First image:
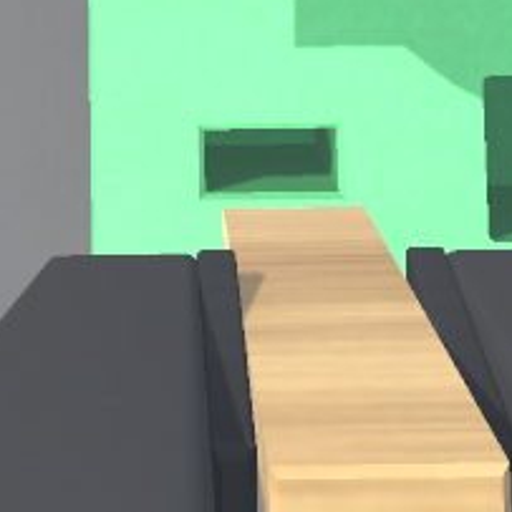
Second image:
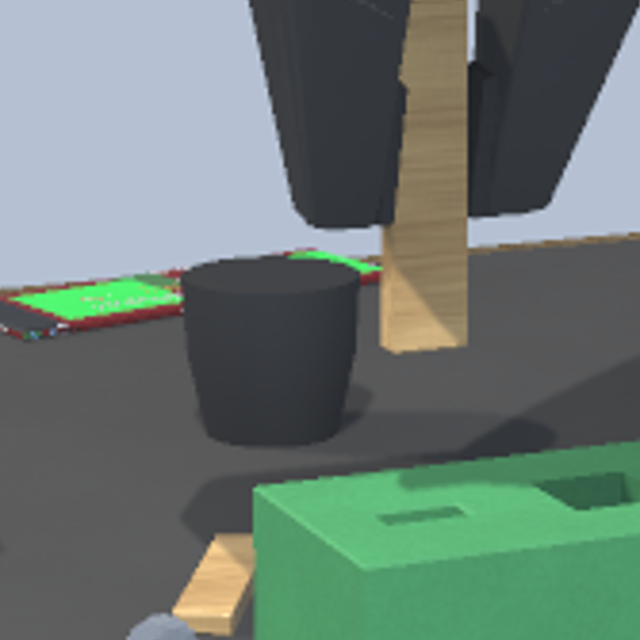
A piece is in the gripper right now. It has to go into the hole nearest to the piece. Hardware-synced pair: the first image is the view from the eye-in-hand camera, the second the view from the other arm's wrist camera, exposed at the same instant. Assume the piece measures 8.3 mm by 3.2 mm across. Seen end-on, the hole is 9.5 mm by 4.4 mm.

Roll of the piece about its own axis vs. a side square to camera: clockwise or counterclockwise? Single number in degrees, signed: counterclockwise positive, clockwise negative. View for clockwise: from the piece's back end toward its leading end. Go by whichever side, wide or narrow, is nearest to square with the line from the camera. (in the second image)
24
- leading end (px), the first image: (294, 234)
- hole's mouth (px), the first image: (271, 161)
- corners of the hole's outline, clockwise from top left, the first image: (204, 130), (337, 128), (339, 192), (205, 194)
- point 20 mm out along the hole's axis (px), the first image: (297, 236)
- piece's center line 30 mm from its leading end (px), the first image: (364, 439)
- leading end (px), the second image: (424, 347)
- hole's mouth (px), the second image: (422, 512)
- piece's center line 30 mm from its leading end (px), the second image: (424, 62)
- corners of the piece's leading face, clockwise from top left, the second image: (381, 348), (453, 340), (467, 347), (393, 355)
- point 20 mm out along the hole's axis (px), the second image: (422, 329)
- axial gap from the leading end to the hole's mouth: 18.1 mm
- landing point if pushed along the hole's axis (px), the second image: (424, 513)
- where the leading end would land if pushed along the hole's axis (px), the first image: (271, 167)
